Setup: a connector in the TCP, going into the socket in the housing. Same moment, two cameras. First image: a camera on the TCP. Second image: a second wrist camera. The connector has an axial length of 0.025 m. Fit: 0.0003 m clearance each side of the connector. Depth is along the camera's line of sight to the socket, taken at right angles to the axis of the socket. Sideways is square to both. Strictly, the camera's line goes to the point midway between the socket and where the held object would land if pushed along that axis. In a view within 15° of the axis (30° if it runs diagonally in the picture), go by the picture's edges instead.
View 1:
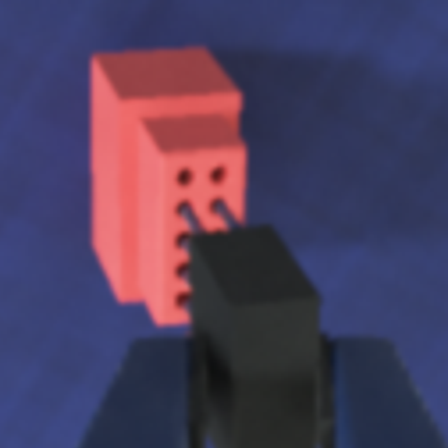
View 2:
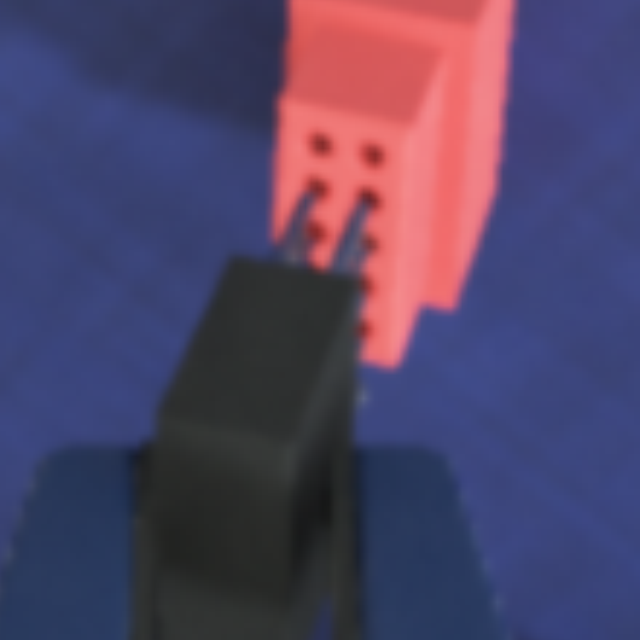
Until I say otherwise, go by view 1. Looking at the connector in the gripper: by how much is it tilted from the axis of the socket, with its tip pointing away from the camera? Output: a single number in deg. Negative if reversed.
0
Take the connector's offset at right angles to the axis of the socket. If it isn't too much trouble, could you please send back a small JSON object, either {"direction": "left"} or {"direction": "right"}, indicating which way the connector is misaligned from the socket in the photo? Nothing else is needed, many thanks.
{"direction": "left"}
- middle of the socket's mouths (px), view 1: (201, 239)
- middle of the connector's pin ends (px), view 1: (205, 272)
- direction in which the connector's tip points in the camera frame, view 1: [-0.27, -0.50, 0.82]
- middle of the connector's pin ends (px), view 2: (332, 294)
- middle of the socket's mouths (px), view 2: (337, 238)
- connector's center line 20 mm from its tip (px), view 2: (245, 503)
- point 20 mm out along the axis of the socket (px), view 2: (255, 433)
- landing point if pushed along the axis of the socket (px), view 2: (356, 235)
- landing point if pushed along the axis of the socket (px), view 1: (189, 245)
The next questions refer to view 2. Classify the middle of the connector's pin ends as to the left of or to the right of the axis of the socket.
right
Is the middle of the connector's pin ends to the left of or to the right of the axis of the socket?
right
